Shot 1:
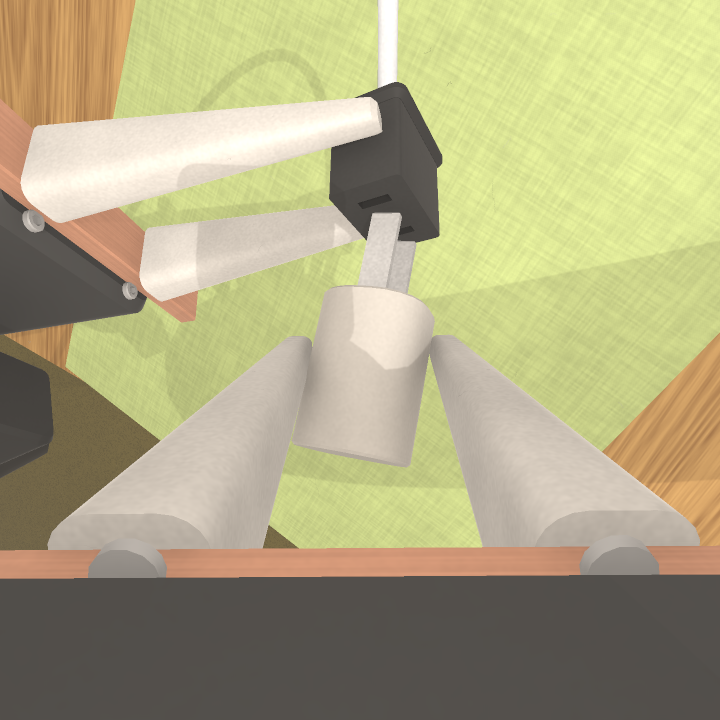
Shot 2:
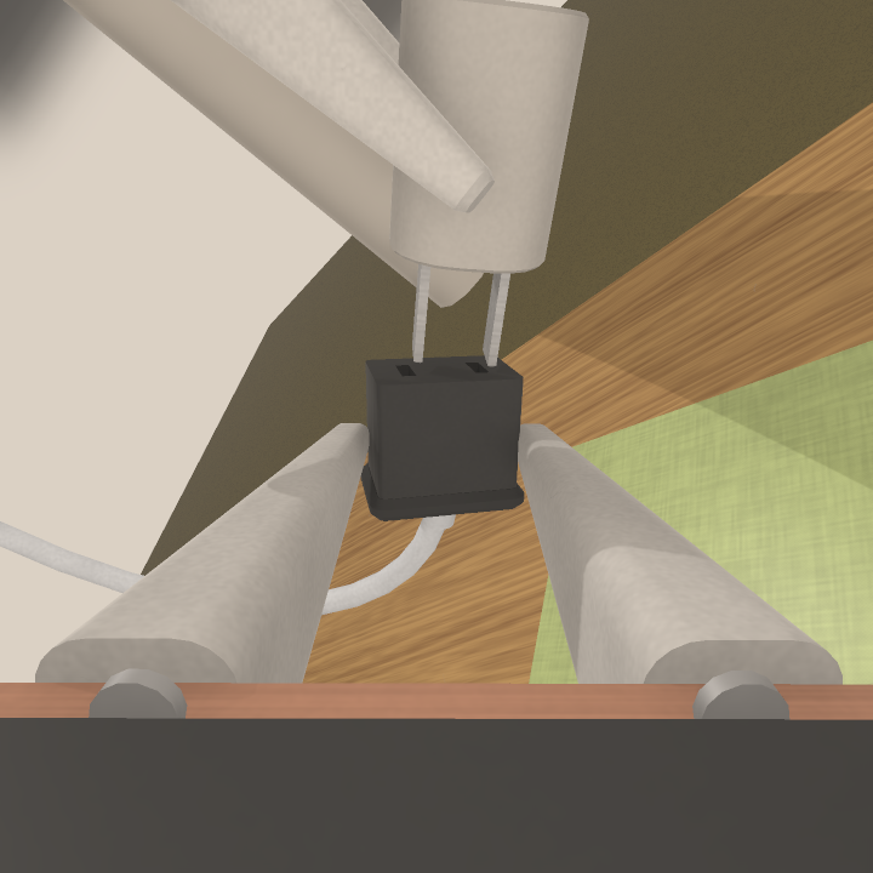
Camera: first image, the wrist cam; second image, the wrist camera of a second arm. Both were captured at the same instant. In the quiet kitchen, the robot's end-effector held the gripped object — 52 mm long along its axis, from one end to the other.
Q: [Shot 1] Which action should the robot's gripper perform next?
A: Tilt the gripped object's rear end 11° right and 7° to the near side, pivoting on its tip. Roll it 8° counterclockwise, as seen from its rear end. Move the gripped object 1.9 mm left and 1.7 mm to the near side. Then push it straight in.

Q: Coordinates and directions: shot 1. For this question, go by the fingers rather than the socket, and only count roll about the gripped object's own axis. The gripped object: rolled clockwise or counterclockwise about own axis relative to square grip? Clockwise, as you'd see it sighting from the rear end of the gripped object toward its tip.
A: counterclockwise
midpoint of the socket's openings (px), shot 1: [387, 217]
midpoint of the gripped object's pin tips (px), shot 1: [395, 228]
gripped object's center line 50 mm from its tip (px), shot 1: [352, 448]
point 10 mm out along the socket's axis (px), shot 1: [387, 256]
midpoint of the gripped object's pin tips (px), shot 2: [453, 357]
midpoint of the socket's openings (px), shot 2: [441, 368]
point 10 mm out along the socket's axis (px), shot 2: [442, 311]
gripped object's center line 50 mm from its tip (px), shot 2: [492, 17]
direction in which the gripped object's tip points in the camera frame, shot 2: [-0.10, 0.84, 0.53]
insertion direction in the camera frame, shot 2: [-0.02, 0.94, 0.35]
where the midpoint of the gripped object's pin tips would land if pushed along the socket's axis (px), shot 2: [453, 366]
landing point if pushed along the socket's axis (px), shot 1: [395, 221]

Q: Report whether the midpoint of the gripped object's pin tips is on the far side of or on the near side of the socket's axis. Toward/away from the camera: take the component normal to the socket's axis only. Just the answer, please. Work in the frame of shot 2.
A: far side

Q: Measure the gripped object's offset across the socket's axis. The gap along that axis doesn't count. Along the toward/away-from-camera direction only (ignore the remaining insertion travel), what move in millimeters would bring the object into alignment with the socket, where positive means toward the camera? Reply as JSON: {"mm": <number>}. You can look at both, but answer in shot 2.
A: {"mm": 1.6}
